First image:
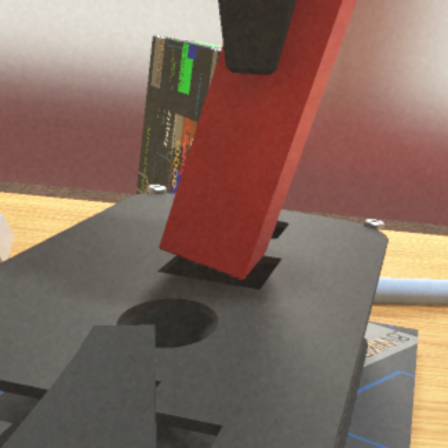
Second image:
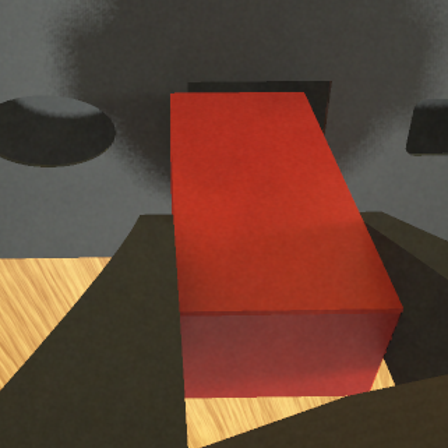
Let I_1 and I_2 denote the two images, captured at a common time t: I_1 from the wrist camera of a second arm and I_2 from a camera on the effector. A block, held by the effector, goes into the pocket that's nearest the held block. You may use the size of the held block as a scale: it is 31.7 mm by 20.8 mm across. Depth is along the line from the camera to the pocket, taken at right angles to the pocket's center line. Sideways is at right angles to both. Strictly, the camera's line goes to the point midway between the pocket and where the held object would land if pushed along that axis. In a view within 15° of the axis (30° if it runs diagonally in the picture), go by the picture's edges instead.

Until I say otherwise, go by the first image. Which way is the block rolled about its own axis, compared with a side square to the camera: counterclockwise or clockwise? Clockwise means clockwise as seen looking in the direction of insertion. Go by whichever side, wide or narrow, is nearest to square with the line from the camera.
Clockwise
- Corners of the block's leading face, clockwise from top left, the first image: x=160, y=249, x=191, y=226, x=263, y=253, x=241, y=280
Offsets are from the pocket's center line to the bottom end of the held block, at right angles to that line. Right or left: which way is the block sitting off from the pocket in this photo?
left
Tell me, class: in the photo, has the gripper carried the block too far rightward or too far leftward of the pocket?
It has carried it too far leftward.
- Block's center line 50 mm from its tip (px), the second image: x=262, y=268
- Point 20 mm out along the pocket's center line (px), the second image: x=269, y=157
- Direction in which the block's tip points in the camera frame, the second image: [-0.02, -0.65, 0.76]
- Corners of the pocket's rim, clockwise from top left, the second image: x=187, y=82, x=332, y=80, x=319, y=174, x=187, y=175
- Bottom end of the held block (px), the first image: x=214, y=251
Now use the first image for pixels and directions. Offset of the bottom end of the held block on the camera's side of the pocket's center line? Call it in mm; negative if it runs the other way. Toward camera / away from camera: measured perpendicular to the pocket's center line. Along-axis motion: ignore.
6.1
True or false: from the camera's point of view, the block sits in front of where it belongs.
True
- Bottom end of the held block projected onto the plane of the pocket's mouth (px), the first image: x=212, y=269
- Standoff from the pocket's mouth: 4.5 mm
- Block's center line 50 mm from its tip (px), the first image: x=284, y=44
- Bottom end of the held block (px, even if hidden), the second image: x=233, y=130
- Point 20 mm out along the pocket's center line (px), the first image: x=233, y=184
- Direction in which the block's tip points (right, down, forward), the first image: [-0.29, 0.88, 0.38]
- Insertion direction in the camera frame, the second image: [-0.01, -0.49, 0.87]
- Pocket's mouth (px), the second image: x=256, y=130
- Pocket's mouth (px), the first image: x=223, y=264
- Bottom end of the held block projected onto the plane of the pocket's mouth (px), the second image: x=231, y=125
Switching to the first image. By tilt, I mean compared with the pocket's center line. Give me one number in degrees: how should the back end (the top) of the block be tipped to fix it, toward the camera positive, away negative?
-2°
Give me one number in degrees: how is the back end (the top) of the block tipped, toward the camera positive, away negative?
+2°
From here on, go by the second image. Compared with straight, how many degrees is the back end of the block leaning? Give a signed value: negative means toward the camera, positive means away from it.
+10°
